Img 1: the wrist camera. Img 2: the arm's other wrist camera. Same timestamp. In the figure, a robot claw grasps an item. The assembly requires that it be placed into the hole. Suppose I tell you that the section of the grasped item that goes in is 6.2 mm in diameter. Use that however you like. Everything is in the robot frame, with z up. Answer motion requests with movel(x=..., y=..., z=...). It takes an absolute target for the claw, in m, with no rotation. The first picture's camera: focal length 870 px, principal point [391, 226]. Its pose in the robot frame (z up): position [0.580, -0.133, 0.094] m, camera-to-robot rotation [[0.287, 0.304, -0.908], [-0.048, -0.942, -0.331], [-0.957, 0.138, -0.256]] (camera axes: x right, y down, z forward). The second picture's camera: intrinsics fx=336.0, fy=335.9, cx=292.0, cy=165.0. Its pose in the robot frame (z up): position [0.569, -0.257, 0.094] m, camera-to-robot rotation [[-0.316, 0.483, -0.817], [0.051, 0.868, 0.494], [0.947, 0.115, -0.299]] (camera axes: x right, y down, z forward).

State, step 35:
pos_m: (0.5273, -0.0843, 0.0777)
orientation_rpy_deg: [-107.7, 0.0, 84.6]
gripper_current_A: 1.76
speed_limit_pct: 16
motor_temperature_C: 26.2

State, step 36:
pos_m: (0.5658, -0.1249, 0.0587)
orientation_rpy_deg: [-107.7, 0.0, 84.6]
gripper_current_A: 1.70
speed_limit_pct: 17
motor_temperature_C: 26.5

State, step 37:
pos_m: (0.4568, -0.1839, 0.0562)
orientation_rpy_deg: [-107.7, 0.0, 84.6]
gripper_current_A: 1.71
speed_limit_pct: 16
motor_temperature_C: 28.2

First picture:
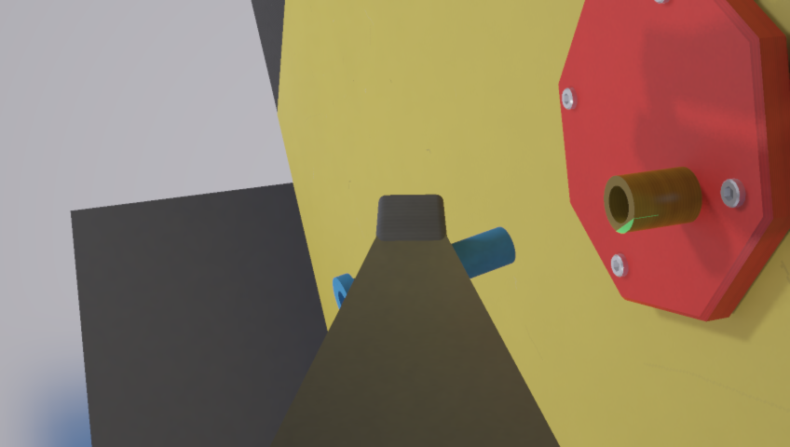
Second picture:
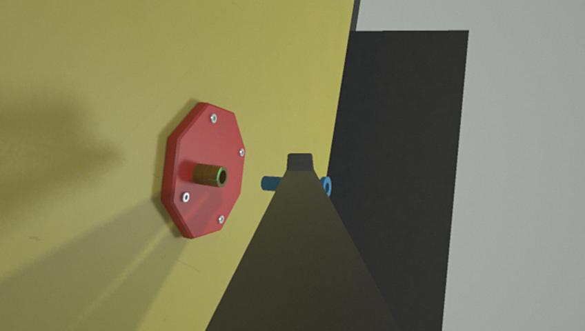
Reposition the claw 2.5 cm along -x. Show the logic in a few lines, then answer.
Now at (0.4568, -0.1839, 0.0562)
Move by (-0.0250, 0.0000, 0.0000)
x: 0.4568 - 0.0250 = 0.4318
y: -0.1839 + 0.0000 = -0.1839
z: 0.0562 + 0.0000 = 0.0562
Answer: movel(x=0.4318, y=-0.1839, z=0.0562)
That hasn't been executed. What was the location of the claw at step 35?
(0.5273, -0.0843, 0.0777)
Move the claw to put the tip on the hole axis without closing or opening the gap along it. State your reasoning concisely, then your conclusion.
Now at (0.4568, -0.1839, 0.0562)
Move by (-0.0038, 0.0026, 0.0000)
x: 0.4568 - 0.0038 = 0.4530
y: -0.1839 + 0.0026 = -0.1813
z: 0.0562 + 0.0000 = 0.0562
Answer: movel(x=0.4530, y=-0.1813, z=0.0562)
